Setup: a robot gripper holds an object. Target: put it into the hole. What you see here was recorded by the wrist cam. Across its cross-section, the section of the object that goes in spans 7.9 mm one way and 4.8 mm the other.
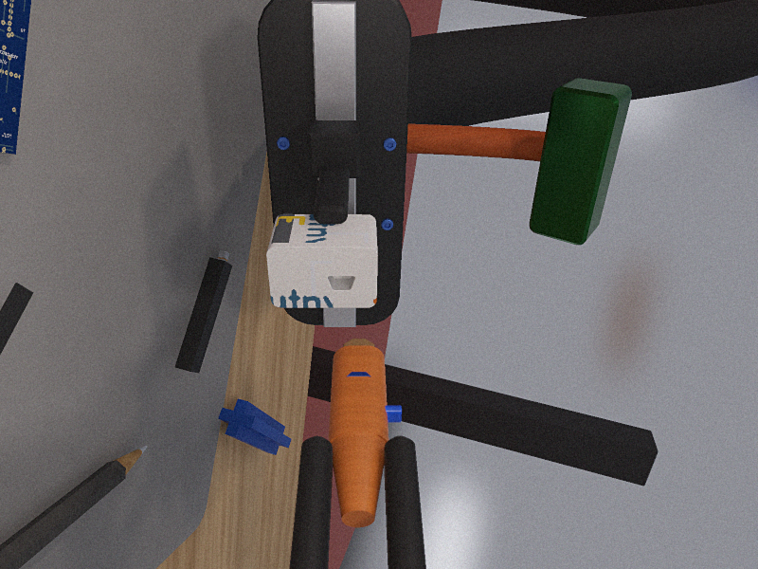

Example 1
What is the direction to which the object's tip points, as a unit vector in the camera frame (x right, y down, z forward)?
[-0.02, -0.55, 0.84]
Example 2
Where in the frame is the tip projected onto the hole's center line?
[338, 341]
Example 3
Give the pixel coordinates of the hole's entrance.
[341, 283]
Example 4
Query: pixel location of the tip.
[358, 342]
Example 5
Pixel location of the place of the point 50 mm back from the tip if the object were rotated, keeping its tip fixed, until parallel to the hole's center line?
[358, 513]
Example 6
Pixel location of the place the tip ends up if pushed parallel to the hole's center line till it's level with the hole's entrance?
[359, 283]
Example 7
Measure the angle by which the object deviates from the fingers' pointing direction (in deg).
4 deg
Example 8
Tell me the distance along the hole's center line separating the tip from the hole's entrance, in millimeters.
28 mm
